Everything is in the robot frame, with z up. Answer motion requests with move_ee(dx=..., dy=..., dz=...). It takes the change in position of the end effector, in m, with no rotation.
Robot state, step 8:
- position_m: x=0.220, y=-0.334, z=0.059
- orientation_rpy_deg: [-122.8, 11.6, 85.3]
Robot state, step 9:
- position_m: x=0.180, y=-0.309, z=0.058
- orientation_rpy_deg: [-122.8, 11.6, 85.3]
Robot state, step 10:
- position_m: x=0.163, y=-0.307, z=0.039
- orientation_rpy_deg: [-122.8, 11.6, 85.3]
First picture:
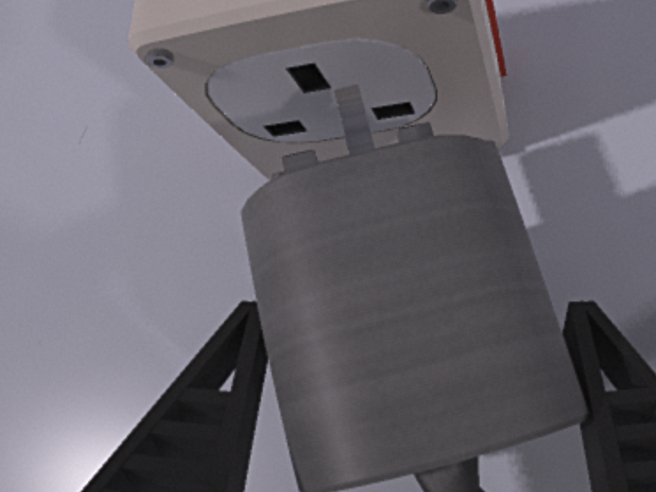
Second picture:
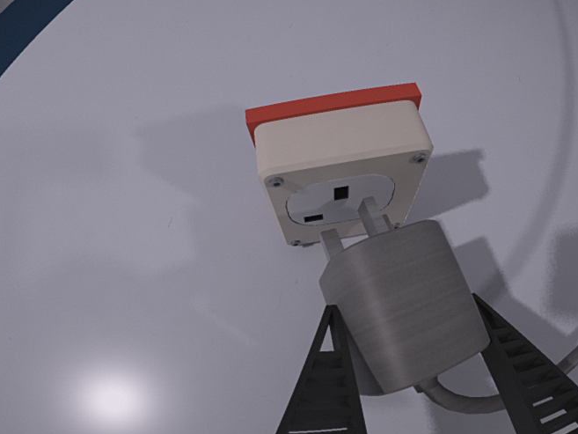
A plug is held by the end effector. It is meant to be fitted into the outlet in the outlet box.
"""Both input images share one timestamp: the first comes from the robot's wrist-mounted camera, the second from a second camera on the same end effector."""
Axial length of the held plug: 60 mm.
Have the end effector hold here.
move_ee(dx=0.000, dy=0.000, dz=0.000)
